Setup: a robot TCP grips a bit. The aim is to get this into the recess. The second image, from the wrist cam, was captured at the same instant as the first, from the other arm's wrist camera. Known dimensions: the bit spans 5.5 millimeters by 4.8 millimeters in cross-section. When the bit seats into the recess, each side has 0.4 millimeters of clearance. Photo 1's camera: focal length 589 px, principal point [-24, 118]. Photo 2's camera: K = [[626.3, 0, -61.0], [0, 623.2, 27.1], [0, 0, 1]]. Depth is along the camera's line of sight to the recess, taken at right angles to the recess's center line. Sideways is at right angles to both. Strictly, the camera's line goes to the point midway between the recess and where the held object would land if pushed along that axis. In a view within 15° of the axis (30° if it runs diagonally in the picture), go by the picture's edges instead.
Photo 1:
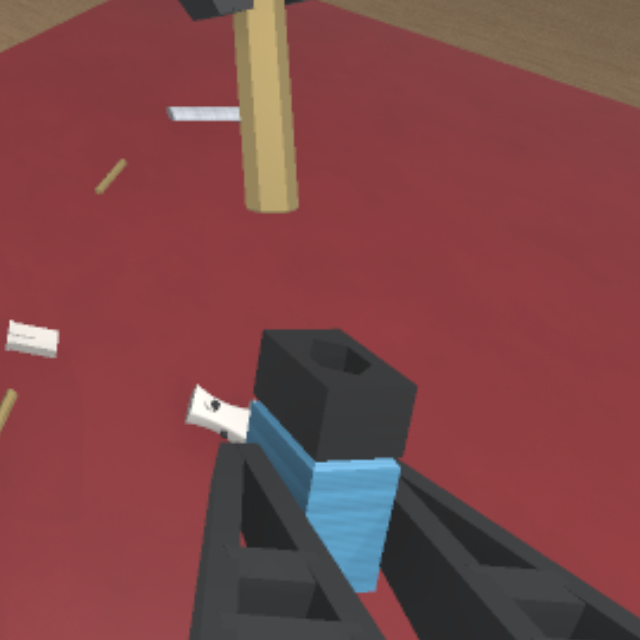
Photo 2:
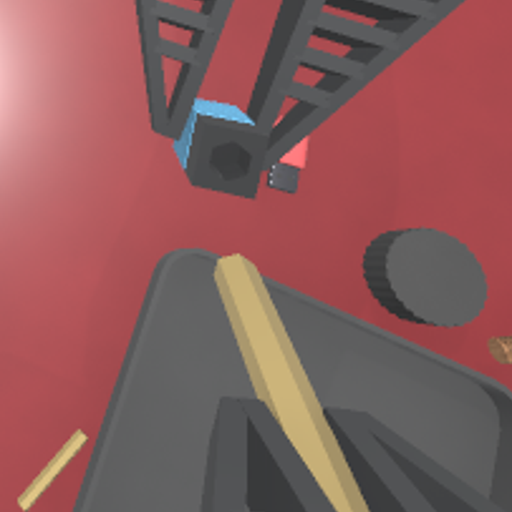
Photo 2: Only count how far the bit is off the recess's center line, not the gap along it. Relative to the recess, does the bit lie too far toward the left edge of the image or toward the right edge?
It lies too far toward the left edge.

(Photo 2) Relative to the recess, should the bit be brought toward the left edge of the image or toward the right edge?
It should be brought toward the right edge.

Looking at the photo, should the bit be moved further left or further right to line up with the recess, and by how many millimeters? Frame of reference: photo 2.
Further right, 7.3 mm

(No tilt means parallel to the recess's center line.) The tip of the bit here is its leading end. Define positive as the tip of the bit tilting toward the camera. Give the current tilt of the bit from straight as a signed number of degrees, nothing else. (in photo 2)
12

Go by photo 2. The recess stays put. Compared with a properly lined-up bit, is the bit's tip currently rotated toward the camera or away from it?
The tip is rotated 12° toward the camera.

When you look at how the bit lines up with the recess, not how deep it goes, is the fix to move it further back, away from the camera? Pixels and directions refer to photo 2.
No

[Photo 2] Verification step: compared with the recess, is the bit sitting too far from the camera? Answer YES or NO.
YES
